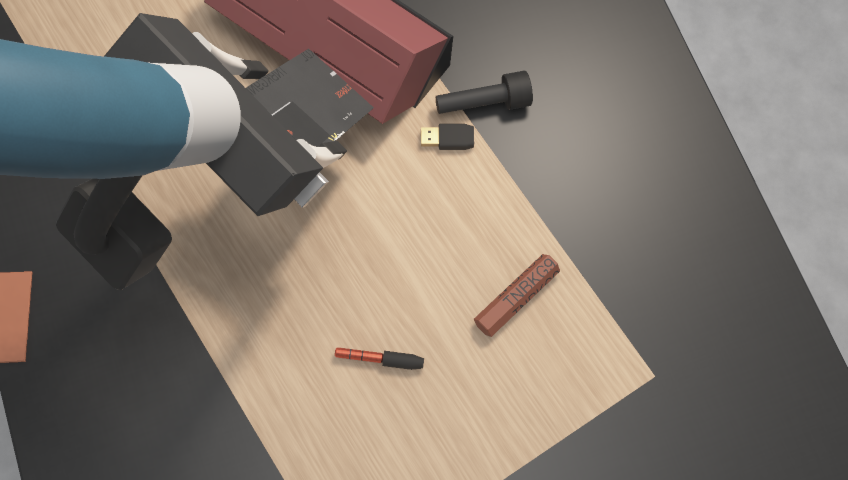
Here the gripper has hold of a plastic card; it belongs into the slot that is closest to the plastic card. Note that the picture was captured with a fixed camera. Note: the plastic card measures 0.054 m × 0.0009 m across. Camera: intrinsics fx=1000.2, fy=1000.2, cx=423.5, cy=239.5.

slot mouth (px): (347, 75)
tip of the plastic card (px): (341, 78)
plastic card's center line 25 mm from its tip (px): (324, 90)
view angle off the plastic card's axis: 29.3 degrees
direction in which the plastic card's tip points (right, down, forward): [0.33, -0.43, 0.84]
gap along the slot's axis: 16 mm
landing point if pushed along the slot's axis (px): (353, 72)
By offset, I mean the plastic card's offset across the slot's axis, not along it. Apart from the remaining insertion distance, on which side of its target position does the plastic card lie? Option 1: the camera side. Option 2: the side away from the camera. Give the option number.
1
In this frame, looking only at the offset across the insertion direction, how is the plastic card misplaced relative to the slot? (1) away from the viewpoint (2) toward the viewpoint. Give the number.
2
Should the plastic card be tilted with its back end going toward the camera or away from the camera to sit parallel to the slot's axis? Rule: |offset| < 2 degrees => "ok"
away
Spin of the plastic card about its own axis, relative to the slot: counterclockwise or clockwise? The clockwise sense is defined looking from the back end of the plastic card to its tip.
clockwise
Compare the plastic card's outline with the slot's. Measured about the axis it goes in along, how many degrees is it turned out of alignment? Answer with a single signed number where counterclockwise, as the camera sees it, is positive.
-12.5 degrees
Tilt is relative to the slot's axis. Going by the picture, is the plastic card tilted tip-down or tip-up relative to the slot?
tip-up
